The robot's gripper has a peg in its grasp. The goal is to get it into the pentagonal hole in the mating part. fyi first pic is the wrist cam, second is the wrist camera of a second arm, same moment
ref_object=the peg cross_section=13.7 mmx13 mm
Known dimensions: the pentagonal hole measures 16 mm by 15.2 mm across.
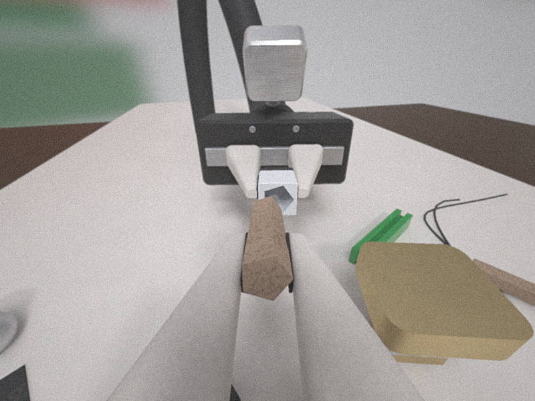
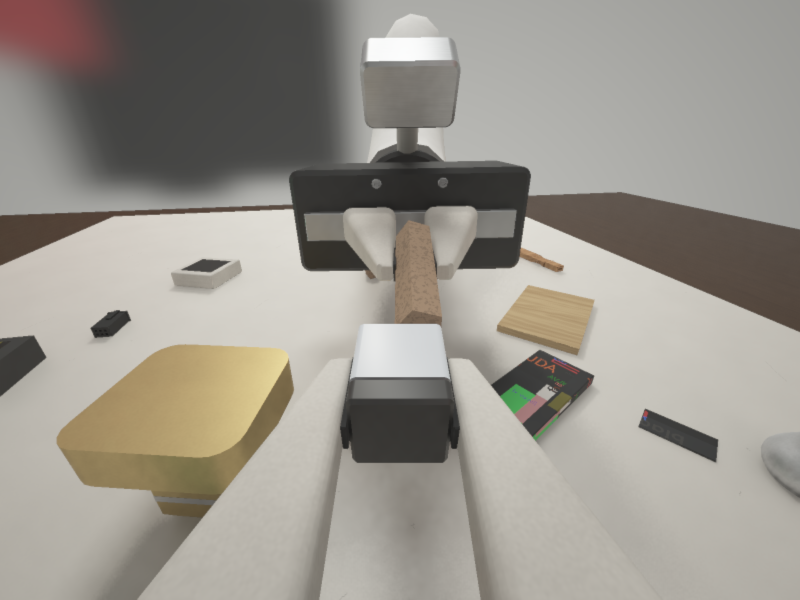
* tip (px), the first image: [266, 209]
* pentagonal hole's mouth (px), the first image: [277, 199]
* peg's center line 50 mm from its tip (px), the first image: [265, 277]
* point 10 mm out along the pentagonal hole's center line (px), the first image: [278, 209]
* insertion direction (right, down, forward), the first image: [0.00, -0.45, 0.89]
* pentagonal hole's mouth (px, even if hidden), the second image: [400, 353]
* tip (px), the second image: [420, 328]
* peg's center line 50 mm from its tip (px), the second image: [414, 237]
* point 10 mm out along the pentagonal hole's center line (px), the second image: [400, 329]
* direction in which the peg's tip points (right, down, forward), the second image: [0.00, 0.65, -0.76]
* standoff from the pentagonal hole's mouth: 10.6 mm
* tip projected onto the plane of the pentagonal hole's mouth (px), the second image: [422, 353]
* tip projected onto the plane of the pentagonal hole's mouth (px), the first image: [266, 199]
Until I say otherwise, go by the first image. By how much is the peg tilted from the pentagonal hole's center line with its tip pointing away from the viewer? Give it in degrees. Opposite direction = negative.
9
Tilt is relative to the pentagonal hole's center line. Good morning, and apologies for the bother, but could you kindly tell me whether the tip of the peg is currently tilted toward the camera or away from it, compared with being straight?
Away
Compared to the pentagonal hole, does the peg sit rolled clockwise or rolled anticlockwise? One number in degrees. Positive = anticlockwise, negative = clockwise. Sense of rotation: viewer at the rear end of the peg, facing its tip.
-1
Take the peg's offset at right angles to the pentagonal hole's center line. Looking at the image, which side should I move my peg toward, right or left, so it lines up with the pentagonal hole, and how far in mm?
Right, 5.7 mm
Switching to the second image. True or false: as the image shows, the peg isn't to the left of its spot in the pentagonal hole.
True
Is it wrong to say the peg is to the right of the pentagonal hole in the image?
No
